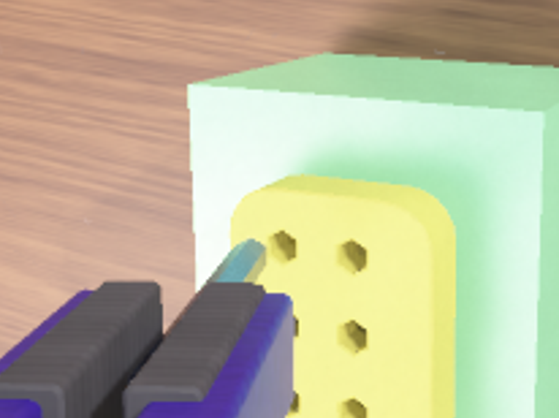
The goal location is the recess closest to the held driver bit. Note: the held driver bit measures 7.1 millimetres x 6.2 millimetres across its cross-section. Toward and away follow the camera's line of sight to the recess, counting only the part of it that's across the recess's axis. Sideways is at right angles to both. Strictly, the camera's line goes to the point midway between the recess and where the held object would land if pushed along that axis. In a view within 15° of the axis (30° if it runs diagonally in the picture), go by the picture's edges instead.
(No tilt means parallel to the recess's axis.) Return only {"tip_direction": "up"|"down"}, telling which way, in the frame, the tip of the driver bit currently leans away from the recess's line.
{"tip_direction": "up"}
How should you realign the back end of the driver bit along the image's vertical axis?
Tilt it up
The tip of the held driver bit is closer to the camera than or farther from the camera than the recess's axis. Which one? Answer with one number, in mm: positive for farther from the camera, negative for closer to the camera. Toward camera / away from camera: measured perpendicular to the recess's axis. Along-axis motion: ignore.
-5
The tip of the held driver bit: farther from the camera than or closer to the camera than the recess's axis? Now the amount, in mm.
Closer, 5 mm
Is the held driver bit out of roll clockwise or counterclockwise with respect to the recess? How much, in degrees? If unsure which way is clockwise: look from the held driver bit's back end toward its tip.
0°
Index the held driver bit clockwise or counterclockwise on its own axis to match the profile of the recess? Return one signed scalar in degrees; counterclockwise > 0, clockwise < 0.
0
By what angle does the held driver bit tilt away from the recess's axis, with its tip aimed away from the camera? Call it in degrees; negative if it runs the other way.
+19
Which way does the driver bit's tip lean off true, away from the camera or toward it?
Away
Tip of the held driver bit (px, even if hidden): [251, 254]
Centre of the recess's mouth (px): [281, 247]
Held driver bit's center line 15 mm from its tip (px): [233, 278]
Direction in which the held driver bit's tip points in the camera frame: [0.00, -0.16, 0.99]
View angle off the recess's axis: 36°
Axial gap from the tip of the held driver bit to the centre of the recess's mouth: 16 mm
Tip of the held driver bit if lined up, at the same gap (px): [239, 271]
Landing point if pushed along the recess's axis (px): [293, 231]
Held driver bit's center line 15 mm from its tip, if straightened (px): [204, 279]
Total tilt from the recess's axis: 21°
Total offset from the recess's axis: 5 mm
